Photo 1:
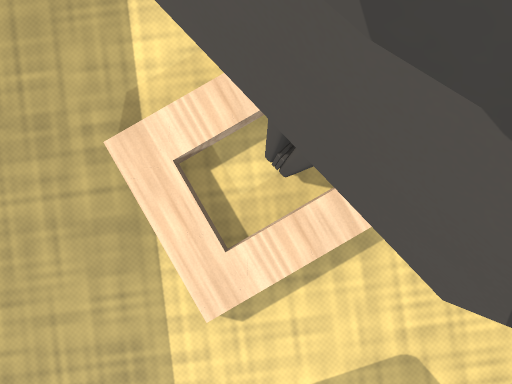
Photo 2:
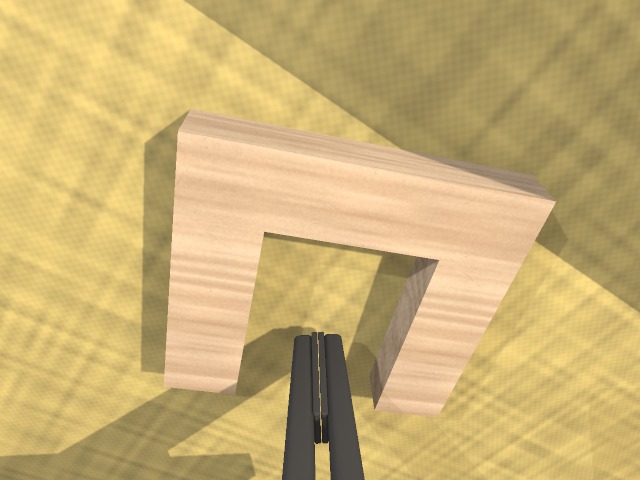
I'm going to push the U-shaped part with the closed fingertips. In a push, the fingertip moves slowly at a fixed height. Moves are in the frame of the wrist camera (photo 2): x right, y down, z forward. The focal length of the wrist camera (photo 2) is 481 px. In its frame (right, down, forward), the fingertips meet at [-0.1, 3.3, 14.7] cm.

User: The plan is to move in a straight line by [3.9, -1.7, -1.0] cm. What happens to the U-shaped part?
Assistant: It slides, and turns counterclockwise by about 20° (seen from above).

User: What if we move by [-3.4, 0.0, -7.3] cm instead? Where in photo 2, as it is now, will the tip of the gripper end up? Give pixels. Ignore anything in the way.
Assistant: [95, 450]

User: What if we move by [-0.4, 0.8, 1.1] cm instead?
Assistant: [305, 365]
